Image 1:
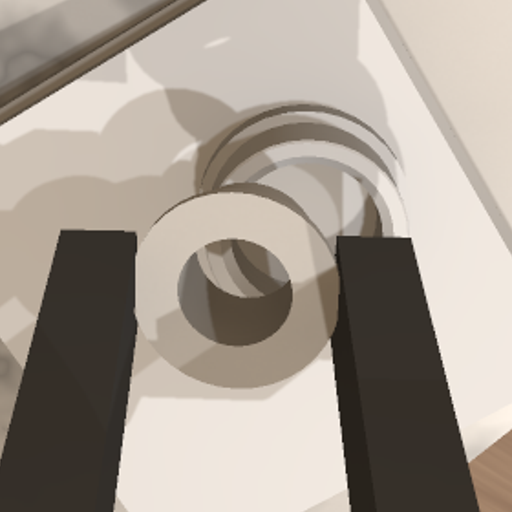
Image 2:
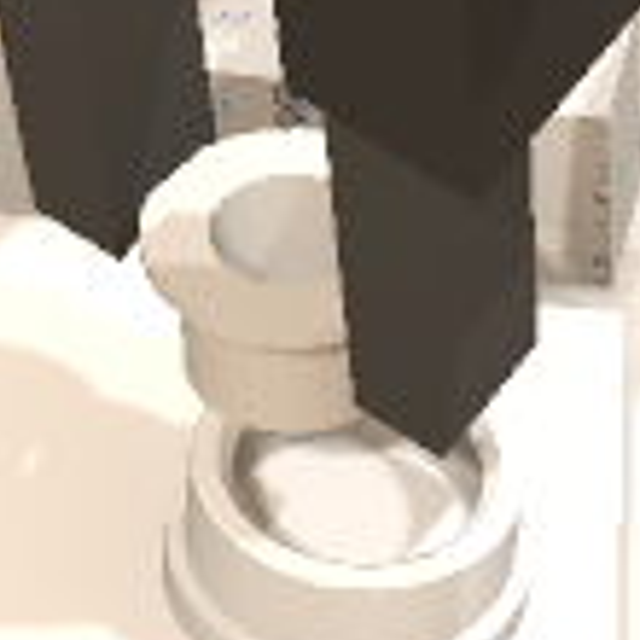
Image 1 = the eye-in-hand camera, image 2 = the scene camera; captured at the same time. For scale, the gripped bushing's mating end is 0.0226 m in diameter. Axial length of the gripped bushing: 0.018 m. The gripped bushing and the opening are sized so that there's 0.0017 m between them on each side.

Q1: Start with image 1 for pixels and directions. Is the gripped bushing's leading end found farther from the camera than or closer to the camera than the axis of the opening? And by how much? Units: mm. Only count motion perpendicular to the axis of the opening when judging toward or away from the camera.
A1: Closer, 1.8 mm

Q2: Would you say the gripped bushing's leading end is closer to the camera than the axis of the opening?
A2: Yes

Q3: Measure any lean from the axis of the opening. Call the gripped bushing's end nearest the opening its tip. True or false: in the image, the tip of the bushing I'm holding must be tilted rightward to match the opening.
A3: False

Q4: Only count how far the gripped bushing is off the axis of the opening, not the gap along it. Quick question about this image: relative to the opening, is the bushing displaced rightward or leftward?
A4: It's displaced leftward.

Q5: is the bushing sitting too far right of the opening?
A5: no
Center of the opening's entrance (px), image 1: (307, 239)
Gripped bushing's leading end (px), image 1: (247, 249)
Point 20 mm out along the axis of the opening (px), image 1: (312, 287)
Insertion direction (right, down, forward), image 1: [0.00, -0.27, 0.96]
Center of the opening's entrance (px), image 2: (359, 458)
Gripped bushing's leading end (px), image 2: (293, 355)
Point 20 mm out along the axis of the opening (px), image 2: (376, 325)
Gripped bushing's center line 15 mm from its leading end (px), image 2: (292, 247)
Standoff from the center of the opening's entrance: 7.9 mm
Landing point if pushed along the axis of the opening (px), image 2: (287, 407)
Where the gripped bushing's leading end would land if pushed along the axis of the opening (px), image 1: (248, 232)
